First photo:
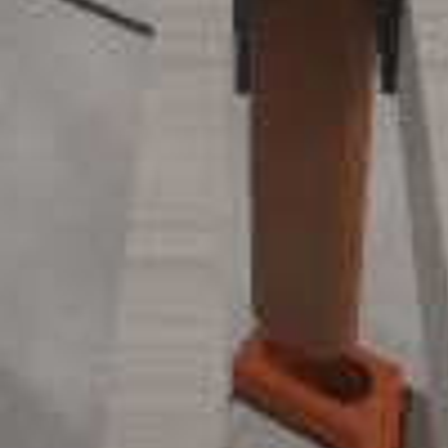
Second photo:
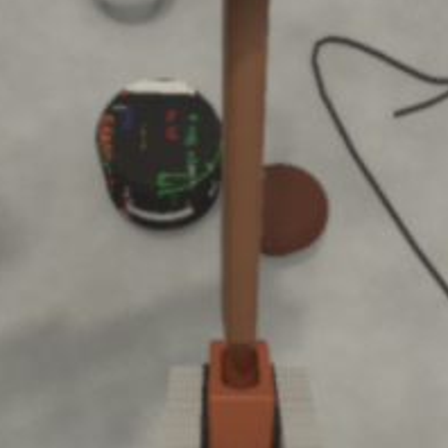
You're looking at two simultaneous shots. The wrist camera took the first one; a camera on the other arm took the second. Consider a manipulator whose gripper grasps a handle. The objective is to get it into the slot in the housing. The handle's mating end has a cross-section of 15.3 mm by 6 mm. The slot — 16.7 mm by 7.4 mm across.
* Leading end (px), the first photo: (303,341)
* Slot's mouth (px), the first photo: (317,364)
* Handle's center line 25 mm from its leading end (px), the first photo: (306,214)
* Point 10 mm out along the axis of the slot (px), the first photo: (318,318)
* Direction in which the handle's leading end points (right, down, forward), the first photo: [0.00, 0.82, 0.57]
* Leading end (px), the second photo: (237,342)
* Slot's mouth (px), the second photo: (240,365)
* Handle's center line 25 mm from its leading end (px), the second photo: (240,212)
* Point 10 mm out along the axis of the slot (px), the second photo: (241,319)
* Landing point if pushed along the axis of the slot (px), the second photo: (237,360)
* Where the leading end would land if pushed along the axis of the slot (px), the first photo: (302,360)
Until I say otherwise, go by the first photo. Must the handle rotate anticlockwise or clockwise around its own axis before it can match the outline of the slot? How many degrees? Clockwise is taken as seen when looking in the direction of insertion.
Clockwise, 3.4 degrees
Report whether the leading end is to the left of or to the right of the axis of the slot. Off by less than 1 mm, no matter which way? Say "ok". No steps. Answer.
Left
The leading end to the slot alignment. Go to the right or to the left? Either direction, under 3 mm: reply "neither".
neither
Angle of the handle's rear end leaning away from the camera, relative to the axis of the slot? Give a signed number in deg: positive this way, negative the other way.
+0.1
